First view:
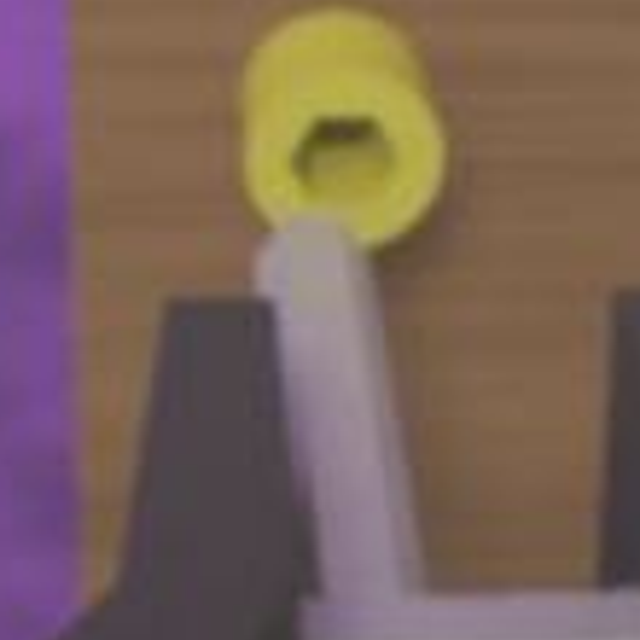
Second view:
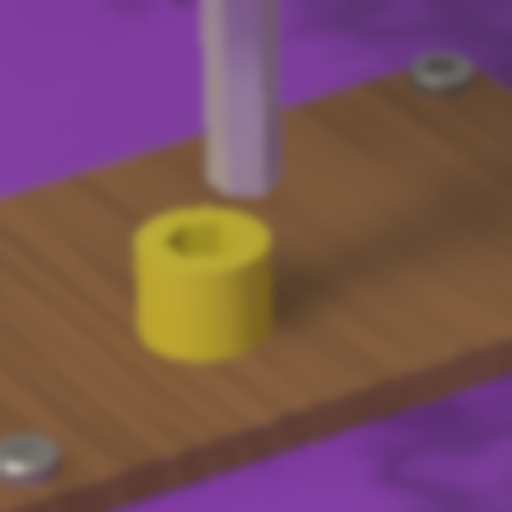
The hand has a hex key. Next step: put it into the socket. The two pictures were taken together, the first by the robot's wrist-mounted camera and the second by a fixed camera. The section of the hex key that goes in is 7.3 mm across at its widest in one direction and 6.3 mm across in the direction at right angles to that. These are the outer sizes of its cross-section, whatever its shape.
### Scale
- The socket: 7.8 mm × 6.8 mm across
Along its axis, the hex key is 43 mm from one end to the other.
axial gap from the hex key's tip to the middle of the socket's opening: 6 mm
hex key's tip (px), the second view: [245, 183]
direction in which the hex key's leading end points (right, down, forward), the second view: [0.02, 0.77, 0.64]
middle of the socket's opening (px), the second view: [202, 240]
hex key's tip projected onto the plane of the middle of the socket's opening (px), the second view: [246, 240]
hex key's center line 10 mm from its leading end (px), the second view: [242, 90]
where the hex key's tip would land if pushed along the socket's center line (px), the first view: [306, 209]
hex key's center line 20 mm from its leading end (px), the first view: [334, 436]
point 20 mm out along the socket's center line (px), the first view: [371, 320]
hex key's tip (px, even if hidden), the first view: [311, 256]
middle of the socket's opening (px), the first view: [344, 161]

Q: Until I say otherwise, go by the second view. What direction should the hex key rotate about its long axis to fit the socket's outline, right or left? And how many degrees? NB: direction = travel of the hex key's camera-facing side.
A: 0°
